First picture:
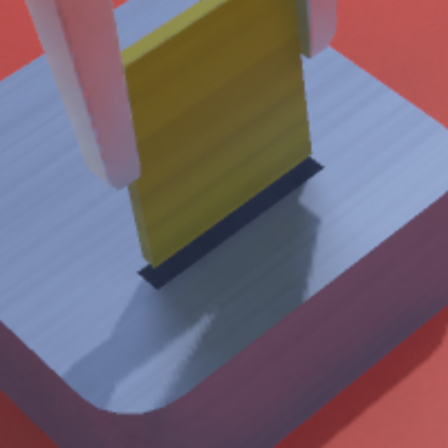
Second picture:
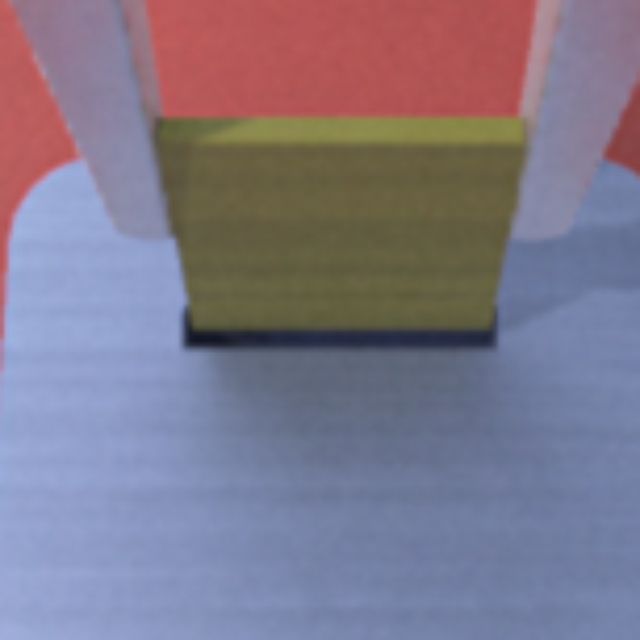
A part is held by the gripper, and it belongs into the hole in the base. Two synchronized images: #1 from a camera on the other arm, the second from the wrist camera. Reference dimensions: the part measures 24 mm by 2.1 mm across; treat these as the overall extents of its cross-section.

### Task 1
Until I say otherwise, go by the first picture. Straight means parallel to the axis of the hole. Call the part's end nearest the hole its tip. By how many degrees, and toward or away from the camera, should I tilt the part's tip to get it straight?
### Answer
1.7 degrees, toward the camera.

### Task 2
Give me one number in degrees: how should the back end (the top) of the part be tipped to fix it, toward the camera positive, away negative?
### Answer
-1.7°

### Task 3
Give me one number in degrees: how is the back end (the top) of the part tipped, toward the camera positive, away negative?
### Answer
+1.7°
